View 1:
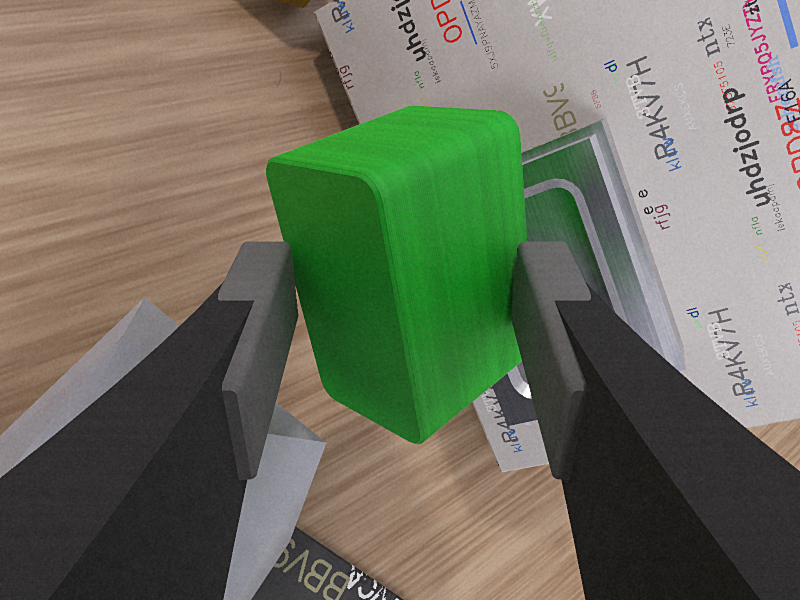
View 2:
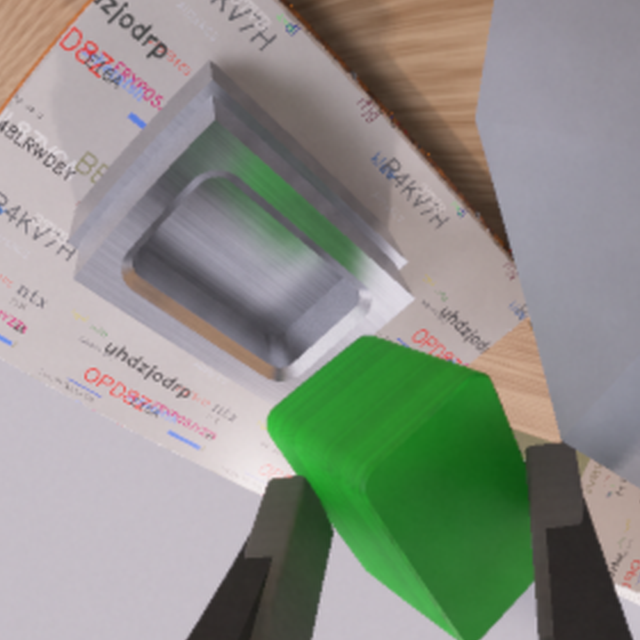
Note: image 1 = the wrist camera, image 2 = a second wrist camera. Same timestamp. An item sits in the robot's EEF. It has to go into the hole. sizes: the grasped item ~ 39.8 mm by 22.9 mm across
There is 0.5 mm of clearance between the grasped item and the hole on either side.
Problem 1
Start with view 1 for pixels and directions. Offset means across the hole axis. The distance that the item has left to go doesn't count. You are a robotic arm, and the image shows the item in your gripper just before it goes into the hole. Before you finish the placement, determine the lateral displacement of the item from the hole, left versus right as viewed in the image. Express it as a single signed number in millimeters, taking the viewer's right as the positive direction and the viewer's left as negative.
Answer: -8 mm
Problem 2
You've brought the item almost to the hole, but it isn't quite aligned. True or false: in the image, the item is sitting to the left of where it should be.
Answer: True
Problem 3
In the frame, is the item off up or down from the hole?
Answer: up
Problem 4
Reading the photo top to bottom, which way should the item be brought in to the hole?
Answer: Toward the bottom
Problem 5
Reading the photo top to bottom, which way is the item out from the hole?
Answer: Toward the top
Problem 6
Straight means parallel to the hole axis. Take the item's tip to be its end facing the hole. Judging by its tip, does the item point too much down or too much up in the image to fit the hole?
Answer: up
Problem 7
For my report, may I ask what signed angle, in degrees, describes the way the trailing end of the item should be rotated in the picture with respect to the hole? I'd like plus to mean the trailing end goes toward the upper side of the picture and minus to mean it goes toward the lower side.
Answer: +14°
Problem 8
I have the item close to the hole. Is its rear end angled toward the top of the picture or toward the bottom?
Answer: Bottom
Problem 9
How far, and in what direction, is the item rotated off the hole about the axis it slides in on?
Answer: 22 degrees clockwise
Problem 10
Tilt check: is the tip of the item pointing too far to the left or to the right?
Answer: right
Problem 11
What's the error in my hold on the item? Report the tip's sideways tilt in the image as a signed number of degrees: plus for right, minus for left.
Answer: 25°
